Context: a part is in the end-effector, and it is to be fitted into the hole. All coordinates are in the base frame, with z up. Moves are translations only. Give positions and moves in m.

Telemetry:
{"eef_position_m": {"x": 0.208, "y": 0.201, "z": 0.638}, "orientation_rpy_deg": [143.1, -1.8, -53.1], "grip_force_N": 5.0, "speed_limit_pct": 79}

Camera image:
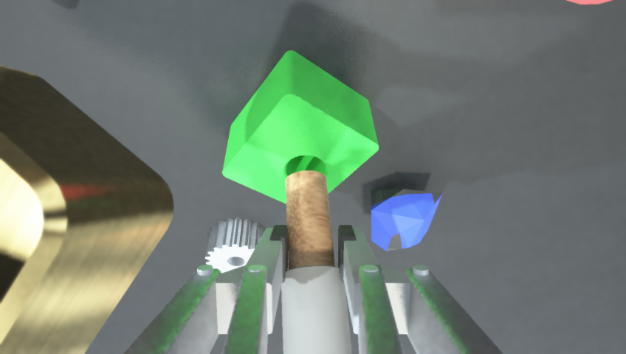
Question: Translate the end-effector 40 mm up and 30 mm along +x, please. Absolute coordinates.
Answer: {"x": 0.238, "y": 0.201, "z": 0.678}

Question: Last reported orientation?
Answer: [143.1, -1.8, -53.1]
